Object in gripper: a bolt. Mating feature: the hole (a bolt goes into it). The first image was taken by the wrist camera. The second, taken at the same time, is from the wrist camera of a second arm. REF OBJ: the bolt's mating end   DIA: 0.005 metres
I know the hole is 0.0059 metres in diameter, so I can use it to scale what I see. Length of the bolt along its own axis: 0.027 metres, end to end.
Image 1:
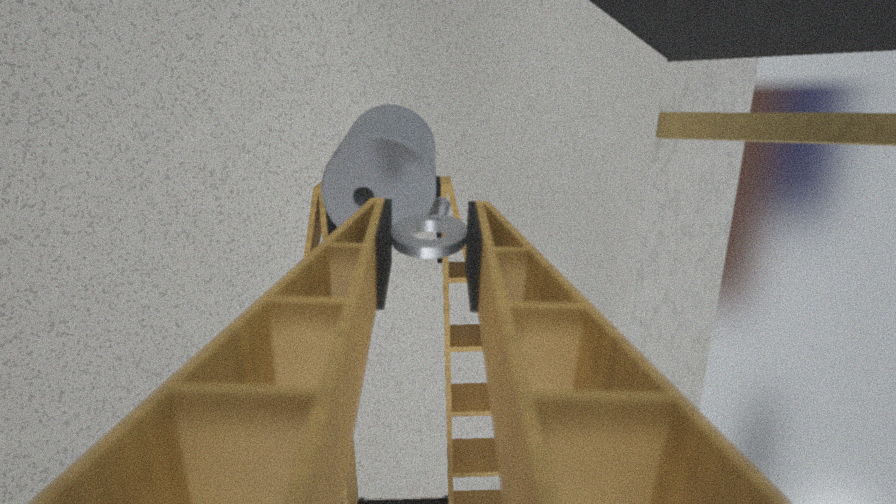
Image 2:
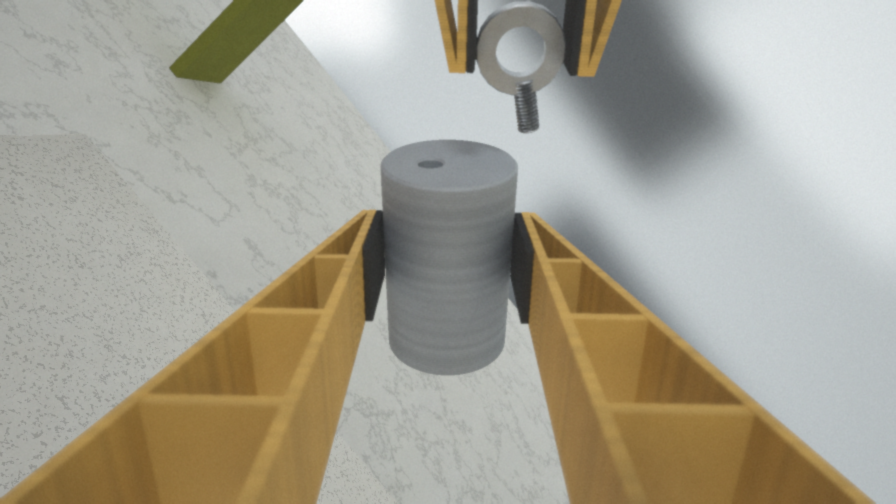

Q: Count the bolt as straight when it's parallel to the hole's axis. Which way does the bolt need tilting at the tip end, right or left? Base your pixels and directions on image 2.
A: Left

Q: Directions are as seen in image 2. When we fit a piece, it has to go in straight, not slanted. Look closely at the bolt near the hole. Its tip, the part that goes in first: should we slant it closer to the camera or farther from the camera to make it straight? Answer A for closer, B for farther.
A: A

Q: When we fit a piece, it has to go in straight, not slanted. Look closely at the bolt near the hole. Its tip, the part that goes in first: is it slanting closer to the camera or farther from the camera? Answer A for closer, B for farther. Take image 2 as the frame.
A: B

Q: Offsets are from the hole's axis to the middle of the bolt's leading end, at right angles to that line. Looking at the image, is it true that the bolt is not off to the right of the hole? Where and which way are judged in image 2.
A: No
